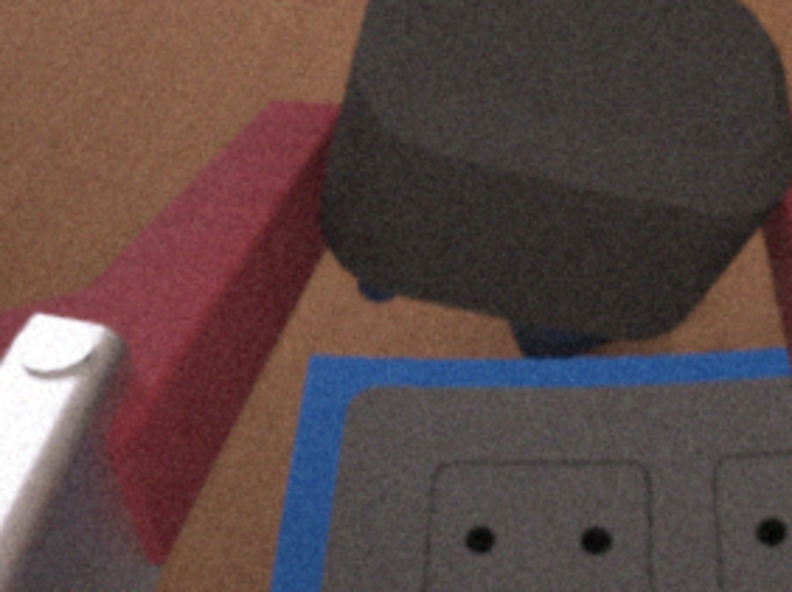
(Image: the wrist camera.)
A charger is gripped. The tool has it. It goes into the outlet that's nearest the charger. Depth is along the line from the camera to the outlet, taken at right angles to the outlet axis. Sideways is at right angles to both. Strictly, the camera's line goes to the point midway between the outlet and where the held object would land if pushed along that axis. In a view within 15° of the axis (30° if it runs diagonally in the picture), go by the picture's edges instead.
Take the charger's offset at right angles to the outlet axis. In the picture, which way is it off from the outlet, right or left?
right
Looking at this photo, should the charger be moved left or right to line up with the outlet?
It should be moved left.
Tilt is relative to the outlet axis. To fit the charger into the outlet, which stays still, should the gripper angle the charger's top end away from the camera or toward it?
Angle the top end 11 degrees away from the camera.
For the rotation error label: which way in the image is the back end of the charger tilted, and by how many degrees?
Right, 21°
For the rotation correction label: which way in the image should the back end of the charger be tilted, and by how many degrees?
Left, 21°
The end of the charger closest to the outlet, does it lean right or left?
It leans left.
